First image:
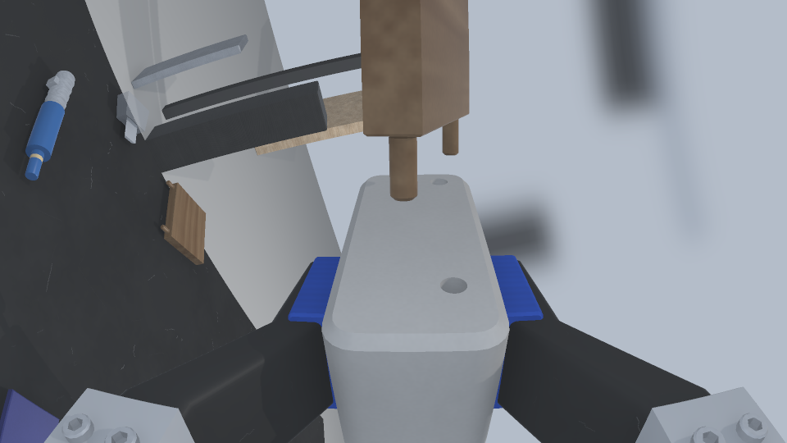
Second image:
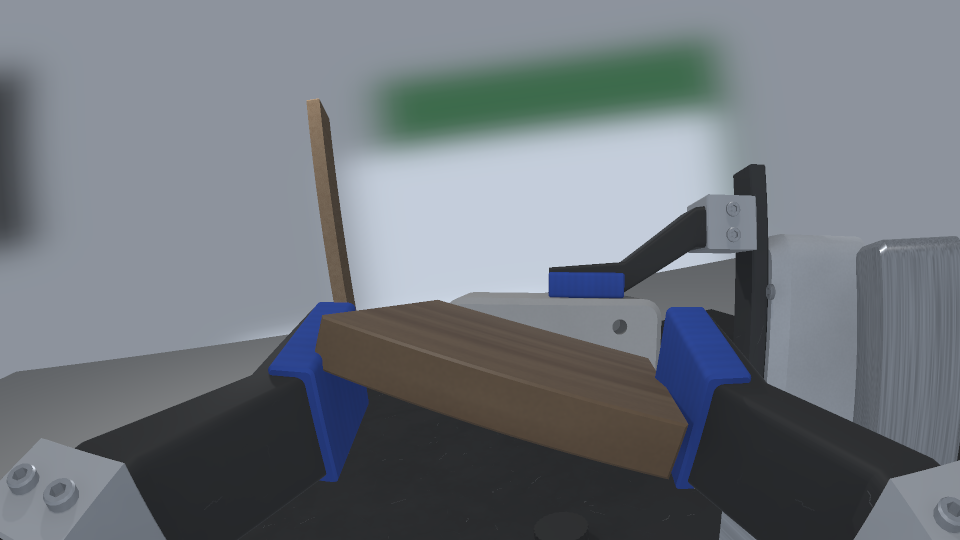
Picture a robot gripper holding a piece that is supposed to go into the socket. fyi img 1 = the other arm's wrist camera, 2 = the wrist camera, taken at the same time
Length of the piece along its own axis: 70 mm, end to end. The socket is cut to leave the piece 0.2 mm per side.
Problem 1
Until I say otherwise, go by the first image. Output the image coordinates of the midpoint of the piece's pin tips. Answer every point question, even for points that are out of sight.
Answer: (433, 171)
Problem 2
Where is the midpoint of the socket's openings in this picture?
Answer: (444, 221)
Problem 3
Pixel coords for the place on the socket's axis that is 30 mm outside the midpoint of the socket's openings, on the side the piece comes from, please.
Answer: (446, 80)
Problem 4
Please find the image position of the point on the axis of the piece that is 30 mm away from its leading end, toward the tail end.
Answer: (431, 24)
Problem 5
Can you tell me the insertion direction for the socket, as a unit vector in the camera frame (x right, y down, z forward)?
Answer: [0.03, 0.89, 0.46]
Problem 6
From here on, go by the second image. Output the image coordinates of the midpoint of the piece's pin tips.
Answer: (541, 340)
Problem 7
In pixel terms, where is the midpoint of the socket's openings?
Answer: (544, 326)
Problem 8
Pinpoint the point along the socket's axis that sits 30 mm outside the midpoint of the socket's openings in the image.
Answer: (552, 339)
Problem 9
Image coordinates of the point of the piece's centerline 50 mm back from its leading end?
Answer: (510, 373)
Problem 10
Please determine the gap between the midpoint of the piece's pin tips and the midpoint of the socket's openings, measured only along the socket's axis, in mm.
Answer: 11 mm
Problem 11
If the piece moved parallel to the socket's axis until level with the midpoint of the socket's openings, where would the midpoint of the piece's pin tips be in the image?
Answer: (539, 335)
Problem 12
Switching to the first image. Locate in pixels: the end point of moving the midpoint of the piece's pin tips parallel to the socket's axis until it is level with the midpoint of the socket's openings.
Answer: (432, 218)
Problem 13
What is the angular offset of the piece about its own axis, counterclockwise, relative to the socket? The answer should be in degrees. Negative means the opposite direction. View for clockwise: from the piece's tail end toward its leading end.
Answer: -14
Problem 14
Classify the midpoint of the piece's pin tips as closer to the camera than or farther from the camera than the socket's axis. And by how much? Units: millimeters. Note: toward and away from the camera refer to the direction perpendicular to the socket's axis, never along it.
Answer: Farther, 1 mm
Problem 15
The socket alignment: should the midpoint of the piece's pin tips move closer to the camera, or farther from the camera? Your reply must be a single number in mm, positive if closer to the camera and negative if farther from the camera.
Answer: 1
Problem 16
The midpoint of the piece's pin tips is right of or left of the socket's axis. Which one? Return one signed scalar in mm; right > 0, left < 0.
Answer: -3
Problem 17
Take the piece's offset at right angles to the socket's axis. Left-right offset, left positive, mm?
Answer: 3 mm
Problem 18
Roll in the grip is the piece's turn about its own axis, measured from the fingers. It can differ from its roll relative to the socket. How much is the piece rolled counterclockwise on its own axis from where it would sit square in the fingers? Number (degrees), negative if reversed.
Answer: -14
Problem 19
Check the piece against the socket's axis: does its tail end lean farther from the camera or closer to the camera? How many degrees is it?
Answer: Farther, 10 deg
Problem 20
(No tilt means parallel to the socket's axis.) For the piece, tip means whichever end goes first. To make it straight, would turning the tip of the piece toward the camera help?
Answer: No
